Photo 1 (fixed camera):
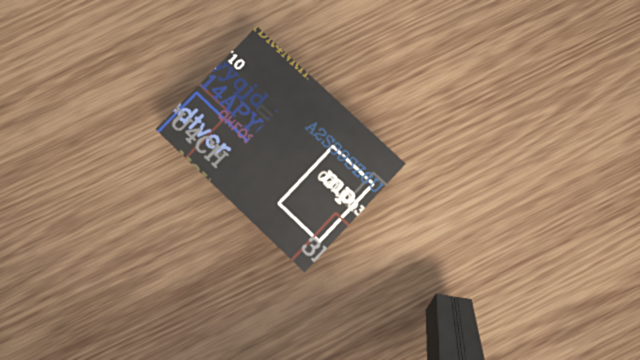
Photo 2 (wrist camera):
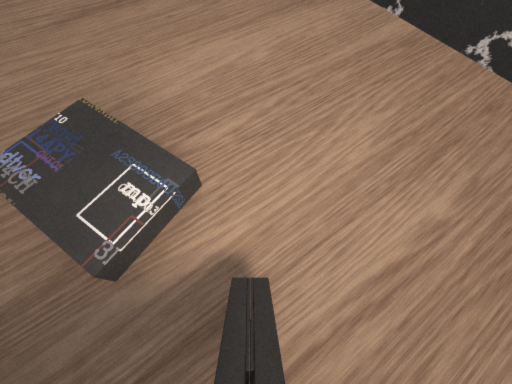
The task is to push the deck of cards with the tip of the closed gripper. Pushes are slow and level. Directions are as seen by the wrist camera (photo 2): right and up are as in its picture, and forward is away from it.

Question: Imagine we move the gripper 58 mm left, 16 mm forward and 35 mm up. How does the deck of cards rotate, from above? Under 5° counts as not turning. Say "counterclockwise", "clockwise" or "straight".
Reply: straight

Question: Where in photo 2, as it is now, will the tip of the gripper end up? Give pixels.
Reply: (136, 208)

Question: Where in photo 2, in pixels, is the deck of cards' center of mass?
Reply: (97, 178)

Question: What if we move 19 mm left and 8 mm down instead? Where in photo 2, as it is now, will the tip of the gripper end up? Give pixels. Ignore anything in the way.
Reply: (205, 309)

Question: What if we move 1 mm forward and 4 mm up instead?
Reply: (250, 281)
